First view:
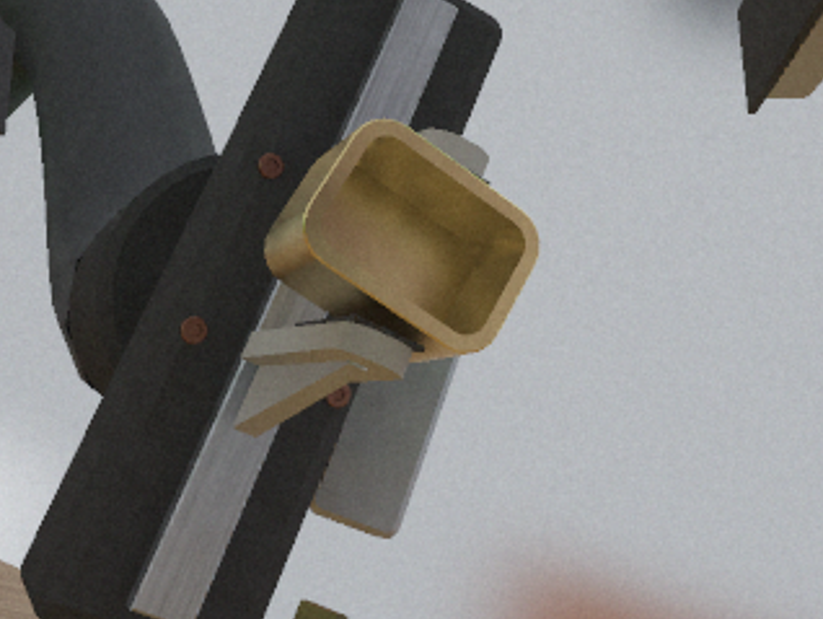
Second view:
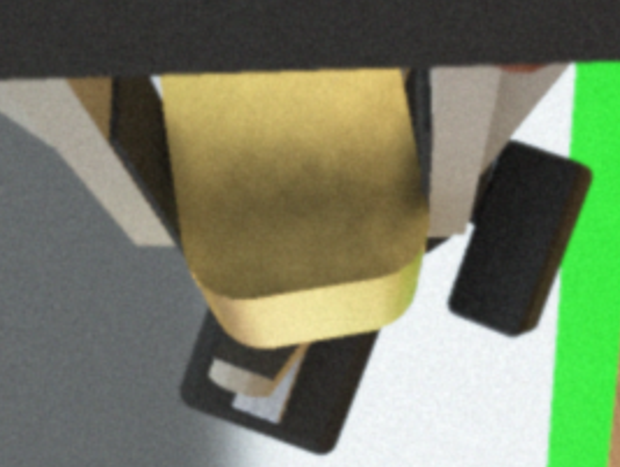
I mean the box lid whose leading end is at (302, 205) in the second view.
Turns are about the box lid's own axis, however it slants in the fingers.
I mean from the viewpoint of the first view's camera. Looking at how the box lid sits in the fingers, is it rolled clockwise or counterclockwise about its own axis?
Clockwise
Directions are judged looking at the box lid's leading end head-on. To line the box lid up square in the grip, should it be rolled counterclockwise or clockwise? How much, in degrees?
9 degrees counterclockwise
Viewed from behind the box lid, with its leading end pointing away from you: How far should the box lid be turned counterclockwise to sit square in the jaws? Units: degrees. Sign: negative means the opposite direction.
-9
